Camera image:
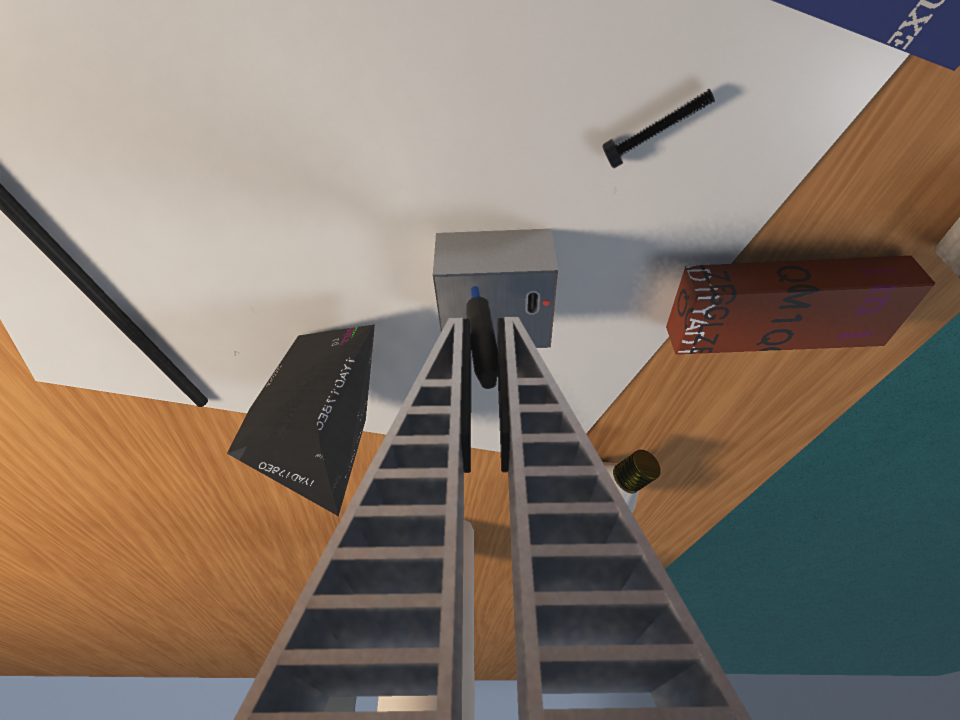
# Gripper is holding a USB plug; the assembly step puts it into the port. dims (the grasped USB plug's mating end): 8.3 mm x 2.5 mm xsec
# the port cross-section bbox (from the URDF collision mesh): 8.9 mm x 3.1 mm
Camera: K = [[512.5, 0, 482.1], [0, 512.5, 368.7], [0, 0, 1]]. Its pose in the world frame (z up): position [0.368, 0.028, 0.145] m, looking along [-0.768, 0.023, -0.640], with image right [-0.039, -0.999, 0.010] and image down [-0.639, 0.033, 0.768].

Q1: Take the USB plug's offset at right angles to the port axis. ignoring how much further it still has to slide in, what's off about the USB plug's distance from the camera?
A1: it's too close
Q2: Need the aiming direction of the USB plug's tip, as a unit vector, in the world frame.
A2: [0.00, 0.11, -0.99]
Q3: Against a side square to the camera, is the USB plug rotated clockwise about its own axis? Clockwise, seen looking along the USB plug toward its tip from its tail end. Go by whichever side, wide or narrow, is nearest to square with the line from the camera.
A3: yes
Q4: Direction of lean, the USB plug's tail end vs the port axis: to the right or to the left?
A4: right
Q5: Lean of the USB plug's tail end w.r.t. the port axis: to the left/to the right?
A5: right
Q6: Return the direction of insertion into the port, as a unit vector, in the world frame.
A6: [0.00, 0.00, -1.00]
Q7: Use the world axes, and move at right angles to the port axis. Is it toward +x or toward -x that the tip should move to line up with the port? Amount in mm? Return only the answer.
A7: -x, 9.7 mm
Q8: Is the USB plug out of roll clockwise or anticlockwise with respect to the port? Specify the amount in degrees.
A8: clockwise, 1°
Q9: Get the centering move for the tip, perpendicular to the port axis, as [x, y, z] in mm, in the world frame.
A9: [-9.7, -18.2, 0.0]
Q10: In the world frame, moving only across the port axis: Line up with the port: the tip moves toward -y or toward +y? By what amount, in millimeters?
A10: -y, 18.2 mm
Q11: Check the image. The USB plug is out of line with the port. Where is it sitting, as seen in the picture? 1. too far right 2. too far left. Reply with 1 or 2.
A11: 2
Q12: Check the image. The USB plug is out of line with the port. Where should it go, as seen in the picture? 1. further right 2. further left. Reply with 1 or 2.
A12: 1
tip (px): [474, 296]
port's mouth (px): [532, 302]
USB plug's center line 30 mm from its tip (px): [487, 372]
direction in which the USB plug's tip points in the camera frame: [-0.12, -0.76, 0.64]
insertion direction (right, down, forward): [-0.01, -0.77, 0.64]
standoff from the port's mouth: 6.5 mm
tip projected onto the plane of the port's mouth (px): [474, 281]
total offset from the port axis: 20.6 mm
